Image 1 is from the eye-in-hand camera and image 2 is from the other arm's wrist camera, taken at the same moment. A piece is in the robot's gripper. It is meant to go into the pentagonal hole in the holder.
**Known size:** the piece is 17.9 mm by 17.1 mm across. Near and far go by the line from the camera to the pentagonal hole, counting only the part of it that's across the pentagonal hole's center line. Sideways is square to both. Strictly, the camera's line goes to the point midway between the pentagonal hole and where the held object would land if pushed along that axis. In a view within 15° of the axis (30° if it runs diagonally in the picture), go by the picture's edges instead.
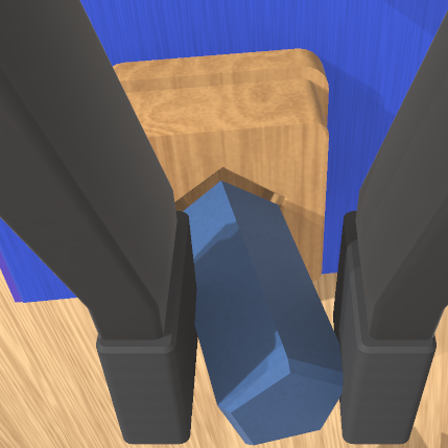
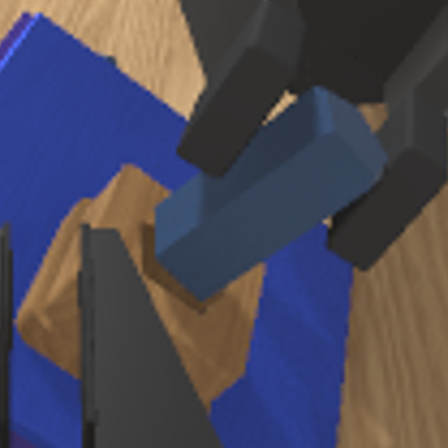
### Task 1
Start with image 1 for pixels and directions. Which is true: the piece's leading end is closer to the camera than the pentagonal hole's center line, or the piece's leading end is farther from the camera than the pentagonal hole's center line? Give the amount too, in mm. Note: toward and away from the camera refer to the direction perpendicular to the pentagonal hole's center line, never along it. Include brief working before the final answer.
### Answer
Image 1: tip at (222, 223), pentagonal hole at (227, 219)
Image 2: tip at (182, 256), pentagonal hole at (181, 265)
Let g be the gap along the axis, d the offset away from image 1's camera, and s the offset to the right in image 1
s ≈ -0.9 mm
In image 1 it looks 0.6 mm out along the axis: 0.65 g + 0.76 d = 0.6
In image 2 it looks 1.1 mm out along the axis: 0.83 g - 0.53 d + 0.17 s = 1.1
Solving: g = 1.3 mm, d = -0.3 mm
=> 0.3 mm closer
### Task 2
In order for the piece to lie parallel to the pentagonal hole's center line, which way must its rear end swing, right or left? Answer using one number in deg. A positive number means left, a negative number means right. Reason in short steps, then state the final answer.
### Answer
Tip at (222, 223)
30 mm back along its center line: (272, 365)
If it were straight, that would be at (238, 371)
The difference has a component of 34.6 px right
At about 7.42 px/mm, that's 34.6 / 7.42 = 4.7 mm
Its rear end leans asin(4.7 / 30) = 9° that way, so its tip points left
=> +9
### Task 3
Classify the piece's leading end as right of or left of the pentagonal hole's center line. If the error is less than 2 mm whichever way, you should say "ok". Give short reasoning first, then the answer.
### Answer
Tip at (222, 223), pentagonal hole at (227, 219)
Gap along the axis ≈ 1.3 mm
Pushed straight in, it lands at (221, 218)
Its miss has a component of 5.7 px left
Scale that way ≈ 6.18 px/mm
Offset = 5.7 / 6.18 = 0.9 mm
=> ok
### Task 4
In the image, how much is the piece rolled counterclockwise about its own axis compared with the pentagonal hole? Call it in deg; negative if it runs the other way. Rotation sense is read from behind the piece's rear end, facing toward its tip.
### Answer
-1
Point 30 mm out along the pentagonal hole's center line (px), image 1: (244, 364)
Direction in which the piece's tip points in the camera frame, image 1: [-0.26, -0.75, 0.61]
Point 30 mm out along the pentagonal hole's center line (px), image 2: (296, 149)
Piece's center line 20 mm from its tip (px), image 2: (271, 193)
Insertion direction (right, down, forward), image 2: [-0.52, 0.60, 0.61]
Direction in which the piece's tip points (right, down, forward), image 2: [-0.64, 0.50, 0.58]
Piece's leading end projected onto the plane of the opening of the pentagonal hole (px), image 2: (177, 261)
